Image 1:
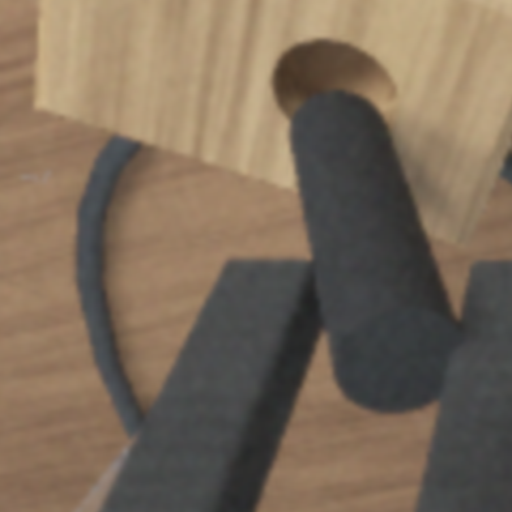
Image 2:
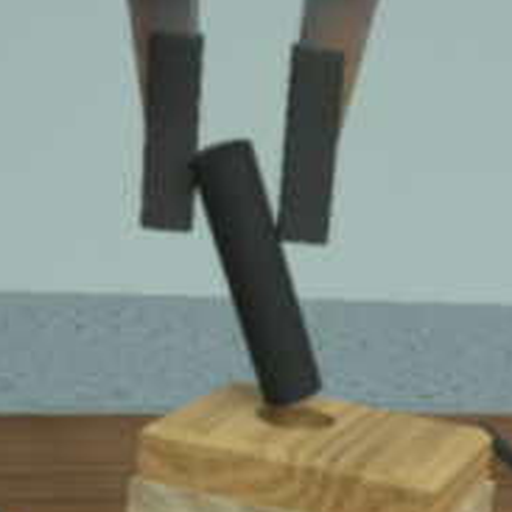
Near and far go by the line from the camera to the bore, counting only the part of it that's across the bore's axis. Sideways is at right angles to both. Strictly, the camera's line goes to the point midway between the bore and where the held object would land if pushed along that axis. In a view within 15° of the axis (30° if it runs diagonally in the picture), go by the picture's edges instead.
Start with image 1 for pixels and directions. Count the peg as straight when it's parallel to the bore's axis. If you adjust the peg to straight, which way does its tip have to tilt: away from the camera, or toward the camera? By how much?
Toward the camera, 16.4 degrees
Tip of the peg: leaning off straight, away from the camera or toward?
Away
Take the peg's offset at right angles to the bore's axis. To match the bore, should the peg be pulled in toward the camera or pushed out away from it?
Pulled in
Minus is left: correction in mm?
-2.0 mm
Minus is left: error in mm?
2.0 mm
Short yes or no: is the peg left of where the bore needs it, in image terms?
No
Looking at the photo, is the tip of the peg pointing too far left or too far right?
It's pointing too far left.
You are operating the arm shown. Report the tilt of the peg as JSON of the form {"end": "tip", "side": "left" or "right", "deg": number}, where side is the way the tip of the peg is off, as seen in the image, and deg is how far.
{"end": "tip", "side": "left", "deg": 14.6}
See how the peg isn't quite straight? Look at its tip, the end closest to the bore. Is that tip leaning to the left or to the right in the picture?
Left
